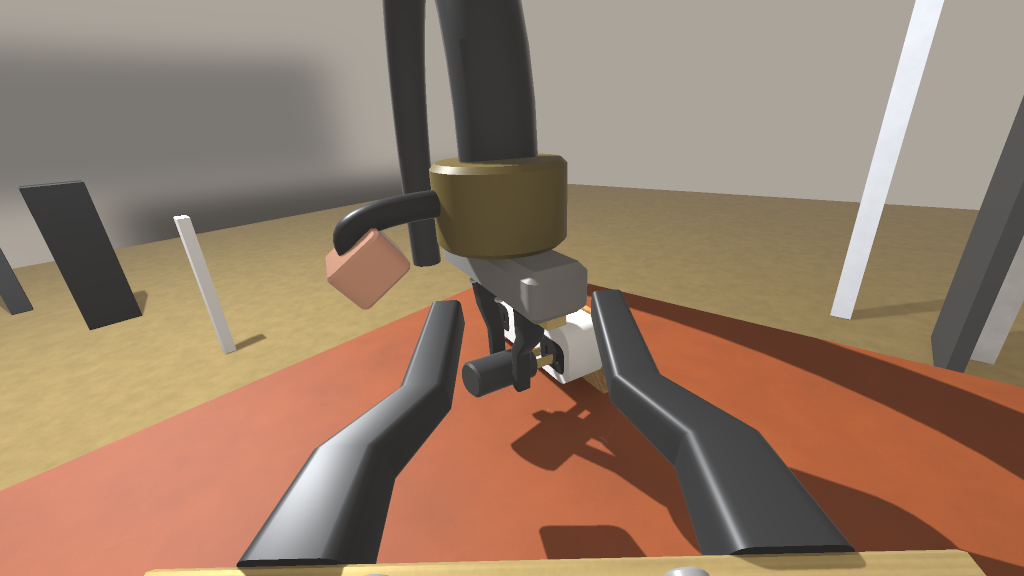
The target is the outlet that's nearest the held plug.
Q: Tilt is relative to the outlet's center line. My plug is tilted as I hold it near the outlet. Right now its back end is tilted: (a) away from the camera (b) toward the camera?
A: b
